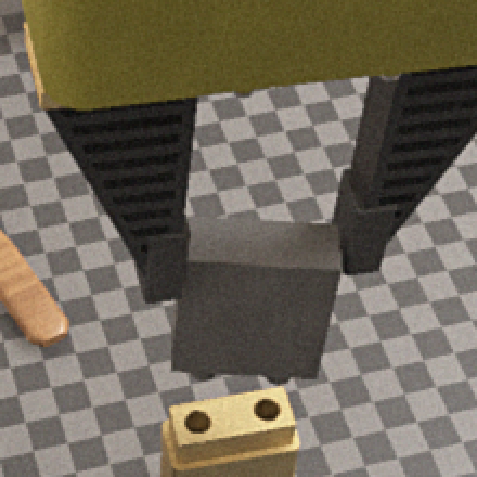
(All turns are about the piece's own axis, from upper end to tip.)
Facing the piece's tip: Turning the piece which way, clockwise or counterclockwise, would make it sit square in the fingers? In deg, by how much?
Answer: 14 degrees clockwise

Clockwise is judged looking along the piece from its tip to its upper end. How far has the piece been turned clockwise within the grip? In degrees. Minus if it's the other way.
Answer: -14

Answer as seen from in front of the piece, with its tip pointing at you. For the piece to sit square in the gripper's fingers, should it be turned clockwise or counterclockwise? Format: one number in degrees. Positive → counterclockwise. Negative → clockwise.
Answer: -14

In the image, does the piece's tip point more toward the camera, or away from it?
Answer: away

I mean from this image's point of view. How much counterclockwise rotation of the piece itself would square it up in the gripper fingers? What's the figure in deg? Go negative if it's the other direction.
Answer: 14
